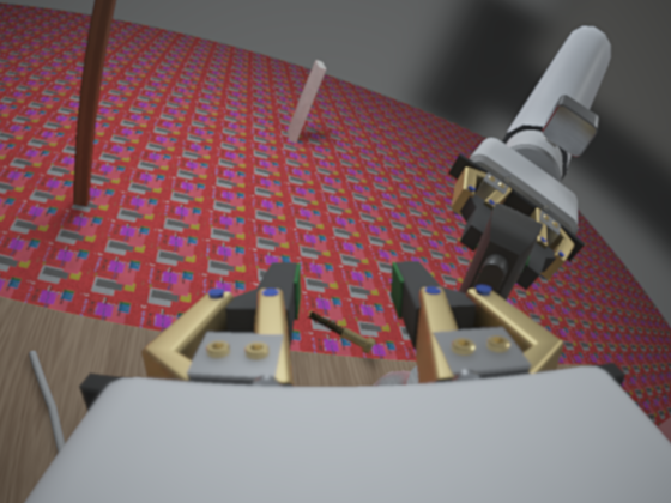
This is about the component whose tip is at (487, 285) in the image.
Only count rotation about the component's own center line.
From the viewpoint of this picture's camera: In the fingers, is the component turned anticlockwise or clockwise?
Anticlockwise
